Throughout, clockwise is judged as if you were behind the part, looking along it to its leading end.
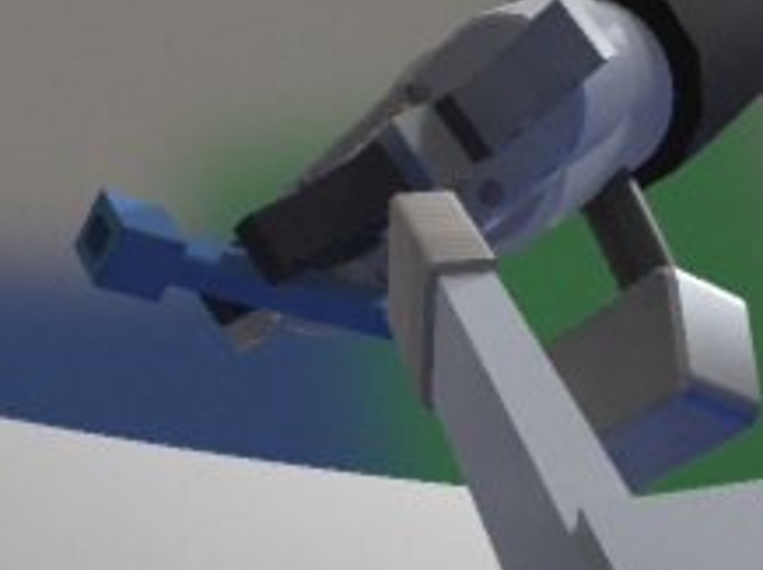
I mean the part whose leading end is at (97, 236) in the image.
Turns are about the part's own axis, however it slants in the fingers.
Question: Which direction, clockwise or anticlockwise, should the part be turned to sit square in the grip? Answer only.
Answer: Anticlockwise
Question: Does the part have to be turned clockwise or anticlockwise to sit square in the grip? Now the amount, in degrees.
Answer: 30.6° anticlockwise
